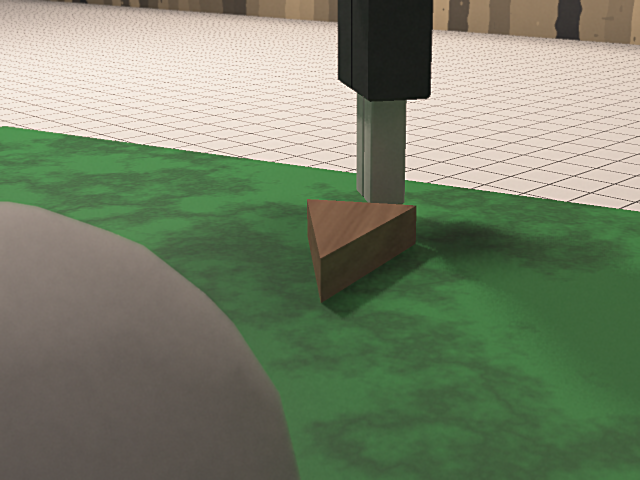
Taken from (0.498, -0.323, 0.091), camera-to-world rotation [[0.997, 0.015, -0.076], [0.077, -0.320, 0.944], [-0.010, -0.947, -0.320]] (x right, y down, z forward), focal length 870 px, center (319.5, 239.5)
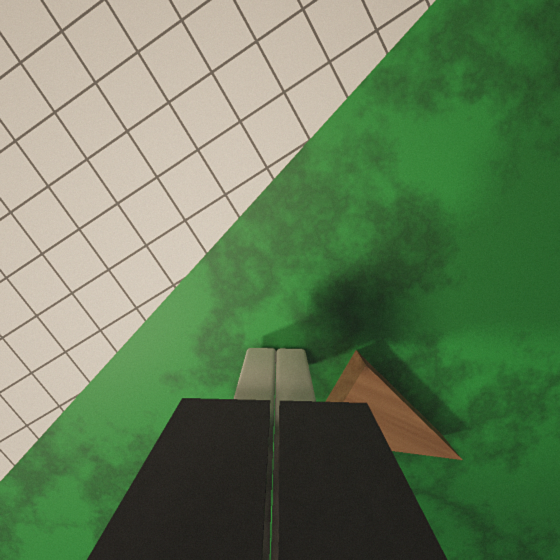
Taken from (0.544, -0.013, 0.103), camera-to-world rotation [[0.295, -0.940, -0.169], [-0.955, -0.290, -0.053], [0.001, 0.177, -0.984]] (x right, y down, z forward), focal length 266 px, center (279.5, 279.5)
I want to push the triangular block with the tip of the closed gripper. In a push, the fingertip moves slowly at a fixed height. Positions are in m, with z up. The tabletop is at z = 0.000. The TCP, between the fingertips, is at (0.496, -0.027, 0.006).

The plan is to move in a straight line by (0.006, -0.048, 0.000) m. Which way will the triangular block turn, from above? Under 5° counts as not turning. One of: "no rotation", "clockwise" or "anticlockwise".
clockwise
